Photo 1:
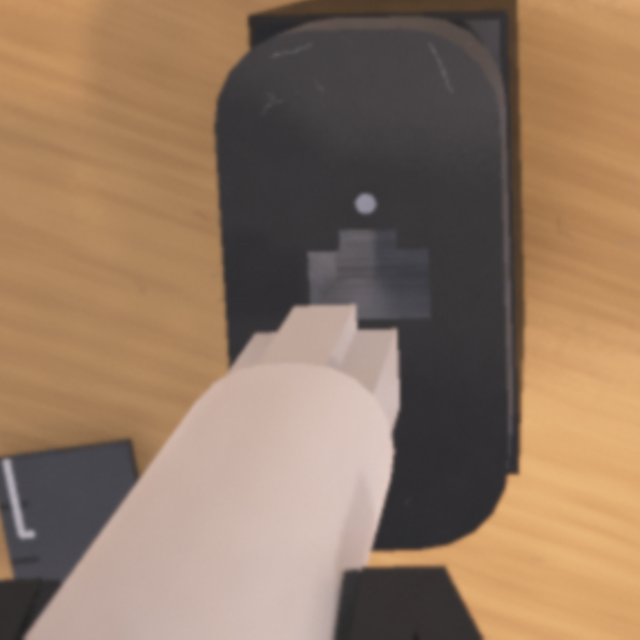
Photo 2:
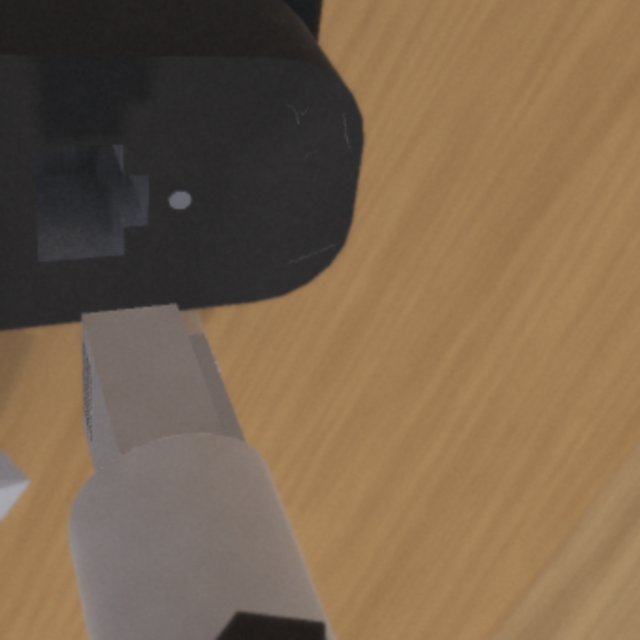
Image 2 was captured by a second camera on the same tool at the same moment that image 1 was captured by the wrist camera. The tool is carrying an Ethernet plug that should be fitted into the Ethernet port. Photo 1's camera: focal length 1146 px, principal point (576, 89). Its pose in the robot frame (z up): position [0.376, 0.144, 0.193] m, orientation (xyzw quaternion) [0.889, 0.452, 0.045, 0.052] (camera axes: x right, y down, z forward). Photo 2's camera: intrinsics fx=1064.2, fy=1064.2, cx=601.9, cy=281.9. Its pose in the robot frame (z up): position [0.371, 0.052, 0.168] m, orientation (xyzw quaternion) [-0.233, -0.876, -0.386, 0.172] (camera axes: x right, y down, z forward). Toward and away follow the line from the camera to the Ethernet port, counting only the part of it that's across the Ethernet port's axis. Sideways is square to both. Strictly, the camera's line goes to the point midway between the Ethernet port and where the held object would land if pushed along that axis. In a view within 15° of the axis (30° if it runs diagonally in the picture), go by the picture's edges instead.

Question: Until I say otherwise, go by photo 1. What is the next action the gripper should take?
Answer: It's lined up and straight, so slide it straight in.
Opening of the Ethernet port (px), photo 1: (369, 284)
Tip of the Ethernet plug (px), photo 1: (328, 368)
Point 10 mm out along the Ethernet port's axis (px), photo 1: (354, 316)
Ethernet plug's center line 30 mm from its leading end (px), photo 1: (234, 564)
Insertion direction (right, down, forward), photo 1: [-0.03, -0.13, 0.99]
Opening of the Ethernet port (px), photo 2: (80, 204)
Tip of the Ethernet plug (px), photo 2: (128, 364)
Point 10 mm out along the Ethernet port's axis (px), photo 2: (99, 268)
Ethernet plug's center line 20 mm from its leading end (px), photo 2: (187, 561)
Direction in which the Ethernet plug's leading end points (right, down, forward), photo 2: [-0.48, -0.60, 0.64]
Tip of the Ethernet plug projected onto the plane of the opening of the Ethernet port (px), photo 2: (80, 203)
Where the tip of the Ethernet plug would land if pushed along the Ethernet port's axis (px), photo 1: (368, 285)
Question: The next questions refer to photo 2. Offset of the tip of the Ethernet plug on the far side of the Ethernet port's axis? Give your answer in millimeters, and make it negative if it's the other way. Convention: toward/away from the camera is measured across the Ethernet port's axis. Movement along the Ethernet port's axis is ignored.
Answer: 0
